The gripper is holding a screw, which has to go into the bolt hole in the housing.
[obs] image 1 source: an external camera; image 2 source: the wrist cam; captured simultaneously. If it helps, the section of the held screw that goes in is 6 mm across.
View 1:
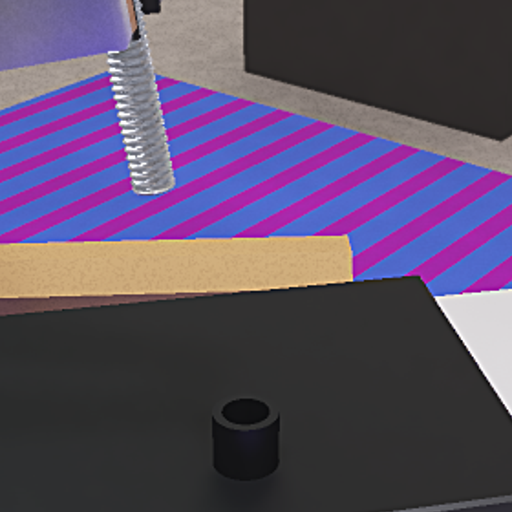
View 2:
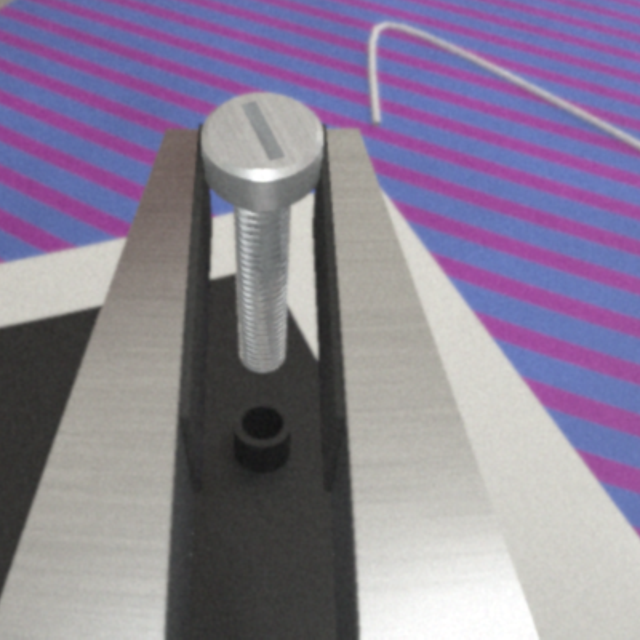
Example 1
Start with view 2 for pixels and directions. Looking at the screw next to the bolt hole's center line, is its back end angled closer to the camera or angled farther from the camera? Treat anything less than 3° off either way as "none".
Closer

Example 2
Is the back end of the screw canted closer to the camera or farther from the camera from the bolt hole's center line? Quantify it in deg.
8.6° closer

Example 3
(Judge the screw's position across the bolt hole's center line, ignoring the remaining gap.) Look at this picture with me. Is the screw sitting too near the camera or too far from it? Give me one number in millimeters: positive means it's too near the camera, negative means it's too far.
+12 mm

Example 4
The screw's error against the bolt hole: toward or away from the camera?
Toward

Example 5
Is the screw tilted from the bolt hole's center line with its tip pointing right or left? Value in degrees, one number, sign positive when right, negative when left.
0.2
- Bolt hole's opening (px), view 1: [245, 411]
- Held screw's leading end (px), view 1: [154, 187]
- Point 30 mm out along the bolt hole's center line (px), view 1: [244, 225]
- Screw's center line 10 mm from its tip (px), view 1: [140, 118]
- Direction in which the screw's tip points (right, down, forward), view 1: [0.12, 0.89, 0.43]
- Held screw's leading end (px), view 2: [262, 354]
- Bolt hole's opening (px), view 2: [262, 422]
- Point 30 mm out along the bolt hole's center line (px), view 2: [263, 306]
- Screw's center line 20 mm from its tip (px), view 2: [262, 265]
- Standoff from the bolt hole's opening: 35 mm
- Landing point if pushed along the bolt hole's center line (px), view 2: [261, 485]
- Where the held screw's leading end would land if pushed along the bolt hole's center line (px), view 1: [162, 404]

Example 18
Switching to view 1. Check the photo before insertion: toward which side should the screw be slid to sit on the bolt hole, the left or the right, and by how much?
The right, 12 mm

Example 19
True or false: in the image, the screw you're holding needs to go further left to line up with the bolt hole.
False
